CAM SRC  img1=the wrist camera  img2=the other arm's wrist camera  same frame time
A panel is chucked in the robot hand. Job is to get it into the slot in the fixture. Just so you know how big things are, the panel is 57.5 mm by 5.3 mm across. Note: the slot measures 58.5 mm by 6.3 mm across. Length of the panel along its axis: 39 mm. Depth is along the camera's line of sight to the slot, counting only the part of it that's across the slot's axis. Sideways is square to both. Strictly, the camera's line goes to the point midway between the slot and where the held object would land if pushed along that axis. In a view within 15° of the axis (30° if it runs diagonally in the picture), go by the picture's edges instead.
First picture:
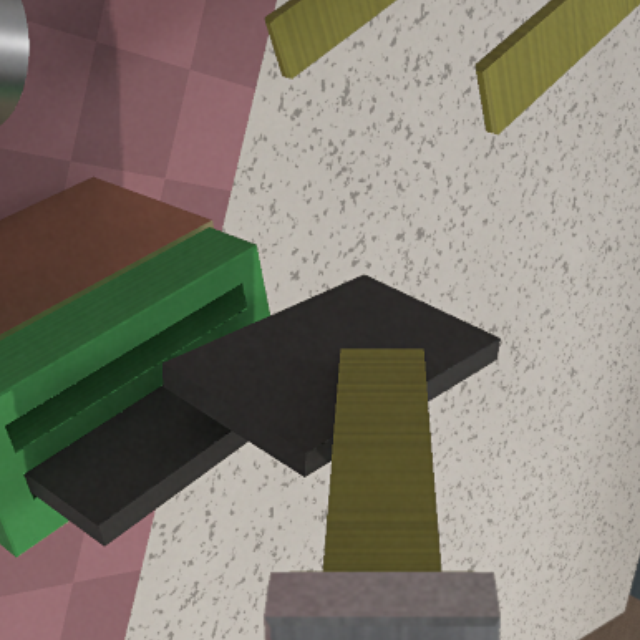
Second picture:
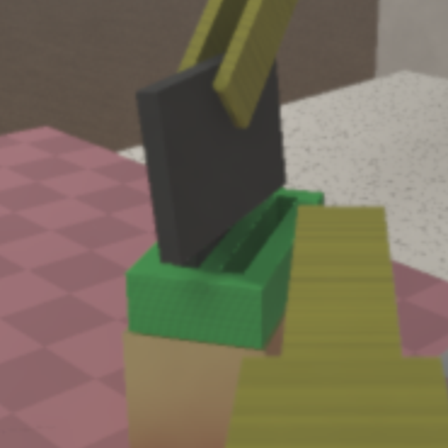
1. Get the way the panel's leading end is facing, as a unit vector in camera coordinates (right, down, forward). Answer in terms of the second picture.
[0.06, 0.91, 0.41]
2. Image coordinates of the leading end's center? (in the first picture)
[271, 325]
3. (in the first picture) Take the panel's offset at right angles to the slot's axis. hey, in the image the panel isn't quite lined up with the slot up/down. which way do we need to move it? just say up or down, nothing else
down
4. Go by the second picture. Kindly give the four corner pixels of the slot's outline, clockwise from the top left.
[277, 194], [298, 197], [242, 274], [218, 271]
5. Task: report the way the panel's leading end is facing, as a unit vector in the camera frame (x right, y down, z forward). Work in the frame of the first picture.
[-0.75, -0.37, 0.54]
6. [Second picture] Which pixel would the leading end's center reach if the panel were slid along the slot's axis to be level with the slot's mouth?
[230, 266]
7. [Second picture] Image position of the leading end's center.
[229, 220]
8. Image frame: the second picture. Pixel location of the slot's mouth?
[262, 230]
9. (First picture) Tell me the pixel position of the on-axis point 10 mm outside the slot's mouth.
[168, 377]
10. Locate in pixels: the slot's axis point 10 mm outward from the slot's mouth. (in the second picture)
[262, 195]
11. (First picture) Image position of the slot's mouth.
[137, 361]
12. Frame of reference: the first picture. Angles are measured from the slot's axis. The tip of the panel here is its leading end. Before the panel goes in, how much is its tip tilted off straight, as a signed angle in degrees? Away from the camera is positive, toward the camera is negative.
-4.6°
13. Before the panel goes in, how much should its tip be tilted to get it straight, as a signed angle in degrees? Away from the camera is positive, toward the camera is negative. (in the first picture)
+4.6°
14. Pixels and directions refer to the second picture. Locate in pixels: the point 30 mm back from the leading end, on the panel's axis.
[216, 98]
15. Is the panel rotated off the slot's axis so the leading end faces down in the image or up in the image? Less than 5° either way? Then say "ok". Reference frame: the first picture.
ok
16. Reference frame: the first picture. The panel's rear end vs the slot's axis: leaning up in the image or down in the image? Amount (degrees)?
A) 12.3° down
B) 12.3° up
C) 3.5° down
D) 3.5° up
C
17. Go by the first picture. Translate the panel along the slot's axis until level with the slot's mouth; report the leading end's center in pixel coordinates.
[233, 308]
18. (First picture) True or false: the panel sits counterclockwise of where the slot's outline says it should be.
False.
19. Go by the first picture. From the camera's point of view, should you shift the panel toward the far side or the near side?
The near side
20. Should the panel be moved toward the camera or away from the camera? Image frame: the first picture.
toward the camera
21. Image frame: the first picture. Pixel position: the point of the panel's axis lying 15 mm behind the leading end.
[323, 353]
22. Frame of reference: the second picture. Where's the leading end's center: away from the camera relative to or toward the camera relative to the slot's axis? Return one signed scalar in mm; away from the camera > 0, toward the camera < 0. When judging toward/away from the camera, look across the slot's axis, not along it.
-24.3
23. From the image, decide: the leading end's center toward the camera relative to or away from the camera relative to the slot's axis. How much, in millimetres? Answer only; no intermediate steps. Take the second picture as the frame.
Toward, 24.3 mm
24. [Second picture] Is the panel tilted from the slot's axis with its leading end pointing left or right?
Right
